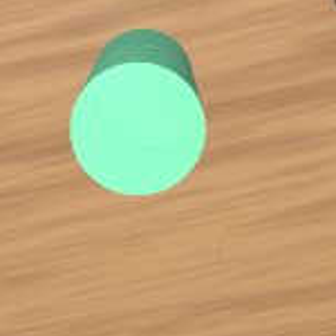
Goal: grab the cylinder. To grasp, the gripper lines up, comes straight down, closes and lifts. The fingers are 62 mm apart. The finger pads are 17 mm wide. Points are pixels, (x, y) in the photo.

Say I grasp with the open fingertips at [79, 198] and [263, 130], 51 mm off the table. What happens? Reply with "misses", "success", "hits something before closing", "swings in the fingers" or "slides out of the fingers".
slides out of the fingers
